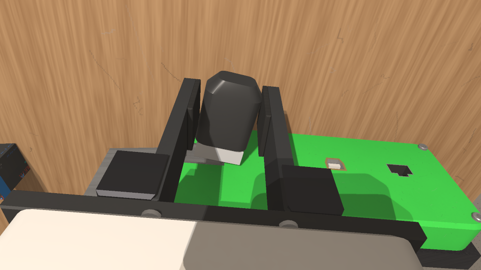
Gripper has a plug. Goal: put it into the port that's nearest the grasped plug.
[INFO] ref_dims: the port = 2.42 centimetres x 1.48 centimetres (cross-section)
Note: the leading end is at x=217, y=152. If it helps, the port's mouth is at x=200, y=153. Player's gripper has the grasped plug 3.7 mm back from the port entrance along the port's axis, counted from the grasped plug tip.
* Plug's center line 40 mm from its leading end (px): x=235, y=84
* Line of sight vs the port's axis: 50.6°
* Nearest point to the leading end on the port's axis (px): x=200, y=147
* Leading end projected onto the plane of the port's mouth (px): x=217, y=157
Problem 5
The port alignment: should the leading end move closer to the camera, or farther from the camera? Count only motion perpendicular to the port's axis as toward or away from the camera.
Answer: Farther
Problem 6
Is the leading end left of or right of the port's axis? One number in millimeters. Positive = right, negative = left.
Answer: 9.2
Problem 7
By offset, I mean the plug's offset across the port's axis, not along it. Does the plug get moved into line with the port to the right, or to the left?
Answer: left
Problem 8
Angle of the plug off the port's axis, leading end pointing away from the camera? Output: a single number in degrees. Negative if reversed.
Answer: -0.5
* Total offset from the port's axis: 9.7 mm
